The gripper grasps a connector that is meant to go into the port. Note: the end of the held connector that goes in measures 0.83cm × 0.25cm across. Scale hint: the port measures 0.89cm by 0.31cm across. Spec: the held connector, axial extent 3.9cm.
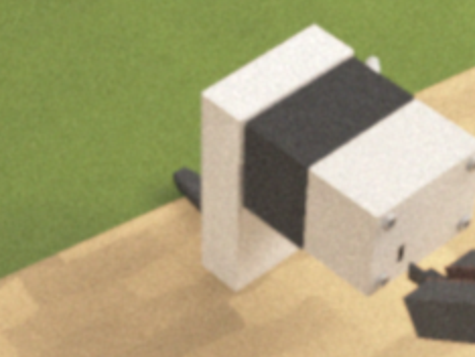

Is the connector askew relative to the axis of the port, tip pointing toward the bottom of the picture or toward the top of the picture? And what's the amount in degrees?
3° down

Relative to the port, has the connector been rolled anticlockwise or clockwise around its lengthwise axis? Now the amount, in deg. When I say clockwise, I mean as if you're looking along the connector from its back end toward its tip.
Can't tell exactly from this view: somewhere between 7° clockwise and 33° anticlockwise. I'd look again from closer, or from another side.

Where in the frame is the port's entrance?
(400, 253)

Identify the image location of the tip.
(409, 270)

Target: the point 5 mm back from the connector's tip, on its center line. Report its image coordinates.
(420, 277)

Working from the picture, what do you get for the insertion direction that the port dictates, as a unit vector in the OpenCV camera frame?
[-0.65, -0.58, 0.49]

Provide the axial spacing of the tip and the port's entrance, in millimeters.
4.9

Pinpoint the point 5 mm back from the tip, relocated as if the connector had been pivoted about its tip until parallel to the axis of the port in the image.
(419, 277)

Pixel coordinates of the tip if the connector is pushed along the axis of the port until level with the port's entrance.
(399, 263)

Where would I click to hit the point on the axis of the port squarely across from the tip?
(411, 260)
